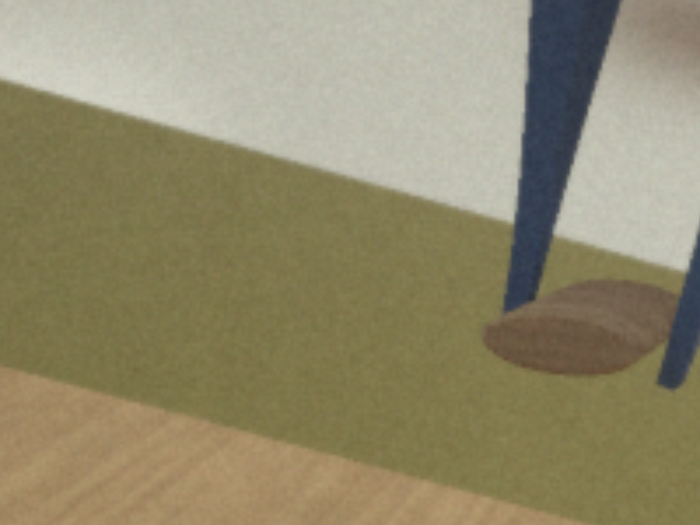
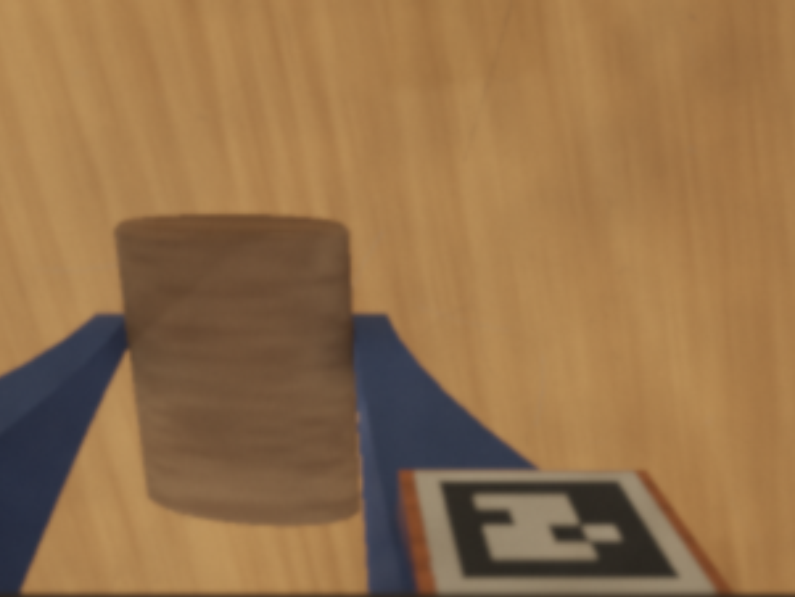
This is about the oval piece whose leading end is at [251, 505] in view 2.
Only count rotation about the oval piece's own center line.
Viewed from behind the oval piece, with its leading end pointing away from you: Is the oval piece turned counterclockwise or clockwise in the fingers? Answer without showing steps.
clockwise
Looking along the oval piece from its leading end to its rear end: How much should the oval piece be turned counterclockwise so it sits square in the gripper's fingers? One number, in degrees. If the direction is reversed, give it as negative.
-14.1
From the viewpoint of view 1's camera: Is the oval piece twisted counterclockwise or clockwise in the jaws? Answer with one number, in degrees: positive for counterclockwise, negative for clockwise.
14.1
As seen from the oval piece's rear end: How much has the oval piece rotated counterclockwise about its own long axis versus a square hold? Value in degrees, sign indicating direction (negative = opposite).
-14.1
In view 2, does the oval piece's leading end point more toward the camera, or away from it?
away
